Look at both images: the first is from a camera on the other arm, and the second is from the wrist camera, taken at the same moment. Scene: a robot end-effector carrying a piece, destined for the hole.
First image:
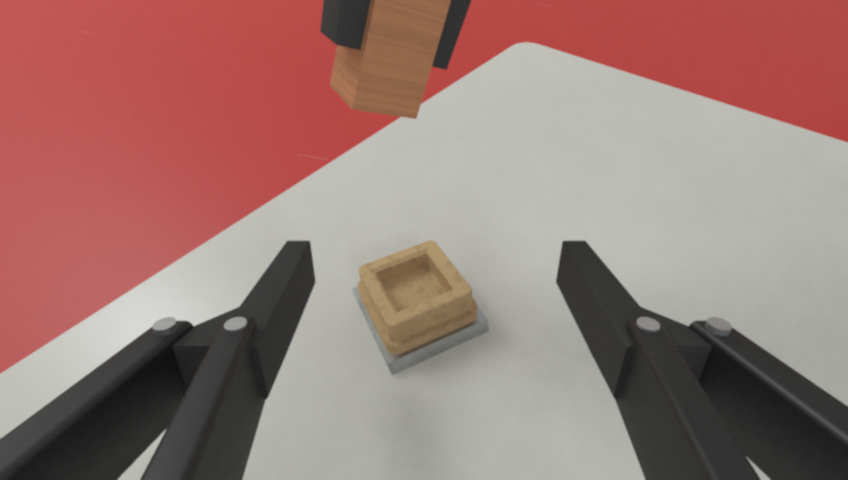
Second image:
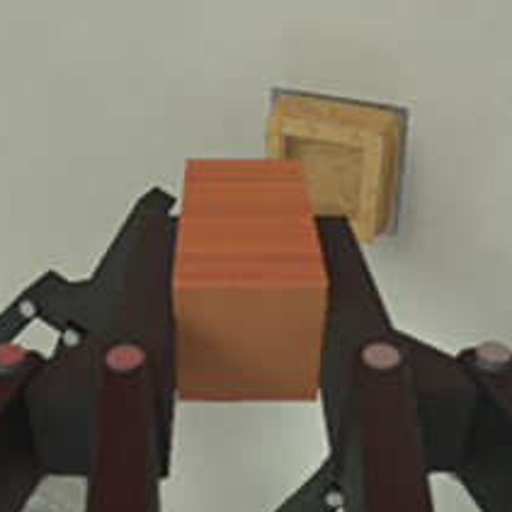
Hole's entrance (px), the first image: x=413, y=278
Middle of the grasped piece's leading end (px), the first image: x=372, y=102
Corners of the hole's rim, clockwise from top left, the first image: x=374, y=270, x=426, y=250, x=453, y=286, x=397, y=309
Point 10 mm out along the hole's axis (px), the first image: x=410, y=259
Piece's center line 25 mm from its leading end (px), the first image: x=392, y=18
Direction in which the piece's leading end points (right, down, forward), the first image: [-0.29, 0.83, 0.49]
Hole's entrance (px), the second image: x=319, y=181
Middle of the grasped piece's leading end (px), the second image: x=242, y=208
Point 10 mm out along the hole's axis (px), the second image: x=309, y=196
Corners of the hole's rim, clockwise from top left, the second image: x=283, y=137, x=362, y=151, x=355, y=224, x=280, y=209
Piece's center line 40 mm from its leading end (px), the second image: x=247, y=326
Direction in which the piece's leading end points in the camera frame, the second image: [0.00, -0.46, 0.89]
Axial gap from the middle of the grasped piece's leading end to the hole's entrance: 62 mm
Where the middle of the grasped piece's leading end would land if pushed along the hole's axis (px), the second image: x=328, y=111
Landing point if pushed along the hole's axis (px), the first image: x=394, y=245
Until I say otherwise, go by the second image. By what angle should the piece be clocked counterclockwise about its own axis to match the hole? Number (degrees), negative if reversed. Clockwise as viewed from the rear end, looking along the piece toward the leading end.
-1
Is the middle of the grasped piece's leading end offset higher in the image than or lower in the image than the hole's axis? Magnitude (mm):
Higher, 21 mm
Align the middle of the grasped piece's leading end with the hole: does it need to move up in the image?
No
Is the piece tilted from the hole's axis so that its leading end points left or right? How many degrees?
Left, 23 deg
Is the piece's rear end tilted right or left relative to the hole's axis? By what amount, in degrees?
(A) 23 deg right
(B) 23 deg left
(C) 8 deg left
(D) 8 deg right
A
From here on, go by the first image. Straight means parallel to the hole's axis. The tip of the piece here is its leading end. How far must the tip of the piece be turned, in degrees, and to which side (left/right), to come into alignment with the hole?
22 degrees, right
